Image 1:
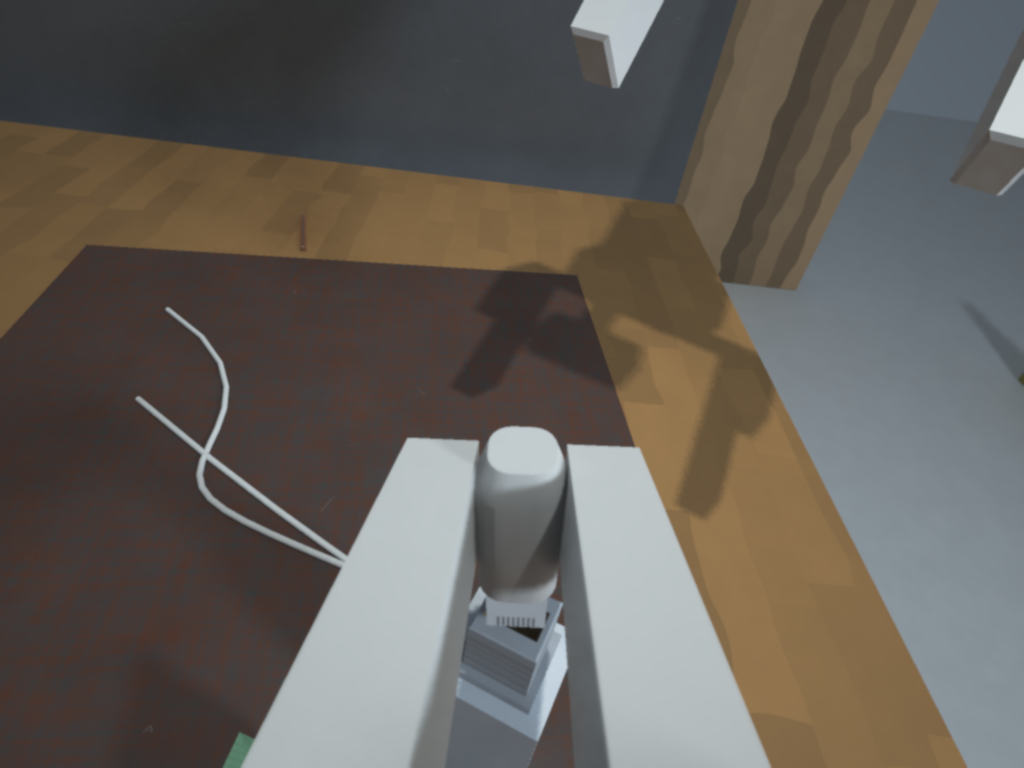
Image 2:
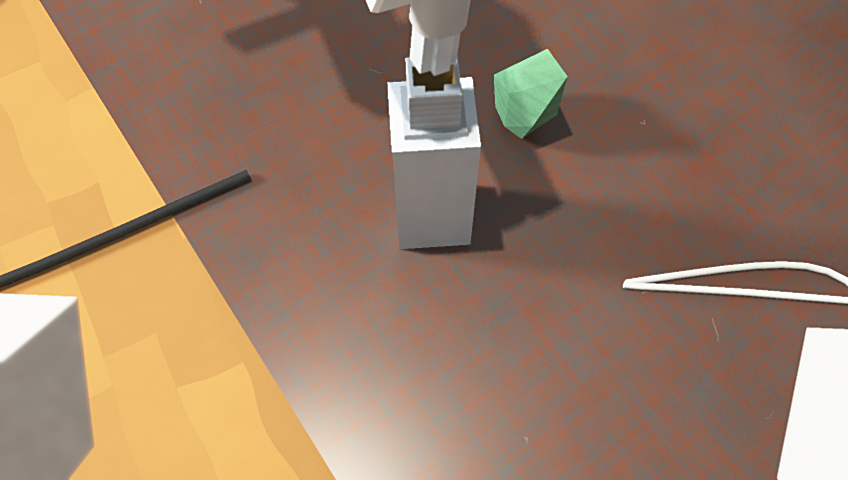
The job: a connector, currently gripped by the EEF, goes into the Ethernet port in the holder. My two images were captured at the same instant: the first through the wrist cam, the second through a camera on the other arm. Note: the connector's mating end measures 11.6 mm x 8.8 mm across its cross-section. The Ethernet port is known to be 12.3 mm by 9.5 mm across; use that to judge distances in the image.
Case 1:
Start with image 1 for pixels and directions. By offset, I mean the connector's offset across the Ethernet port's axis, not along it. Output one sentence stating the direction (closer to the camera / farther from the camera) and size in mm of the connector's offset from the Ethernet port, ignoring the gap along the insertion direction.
The connector is 1.9 mm closer to the camera.

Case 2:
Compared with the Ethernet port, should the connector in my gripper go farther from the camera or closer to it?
It should go farther from the camera.
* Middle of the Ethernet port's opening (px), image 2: [433, 75]
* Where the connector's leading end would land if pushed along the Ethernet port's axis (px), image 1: [513, 621]
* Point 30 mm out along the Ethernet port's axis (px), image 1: [538, 528]
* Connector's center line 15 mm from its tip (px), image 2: [437, 21]
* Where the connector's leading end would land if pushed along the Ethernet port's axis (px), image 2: [432, 70]
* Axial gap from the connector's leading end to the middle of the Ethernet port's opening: 4.1 mm

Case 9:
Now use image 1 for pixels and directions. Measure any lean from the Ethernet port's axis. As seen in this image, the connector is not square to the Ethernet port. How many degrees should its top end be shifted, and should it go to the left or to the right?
5.7 degrees, to the right

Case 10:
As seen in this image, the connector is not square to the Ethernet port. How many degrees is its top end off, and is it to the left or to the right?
5.7 degrees, to the left
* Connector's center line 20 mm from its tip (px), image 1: [518, 556]
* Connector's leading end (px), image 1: [516, 611]
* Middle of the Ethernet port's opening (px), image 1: [517, 614]

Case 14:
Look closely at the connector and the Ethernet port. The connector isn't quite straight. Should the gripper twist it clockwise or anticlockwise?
clockwise

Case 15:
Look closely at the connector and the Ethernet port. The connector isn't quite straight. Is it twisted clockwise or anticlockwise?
anticlockwise

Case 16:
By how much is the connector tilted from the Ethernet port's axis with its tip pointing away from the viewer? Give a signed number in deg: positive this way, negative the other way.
2.7

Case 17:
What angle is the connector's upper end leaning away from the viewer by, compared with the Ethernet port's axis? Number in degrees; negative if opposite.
-2.7
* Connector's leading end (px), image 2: [432, 60]

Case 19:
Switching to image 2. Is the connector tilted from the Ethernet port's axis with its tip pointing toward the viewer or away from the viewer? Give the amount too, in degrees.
4.2° toward

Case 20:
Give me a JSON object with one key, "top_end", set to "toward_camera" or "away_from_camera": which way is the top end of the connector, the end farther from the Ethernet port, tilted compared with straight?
{"top_end": "away_from_camera"}
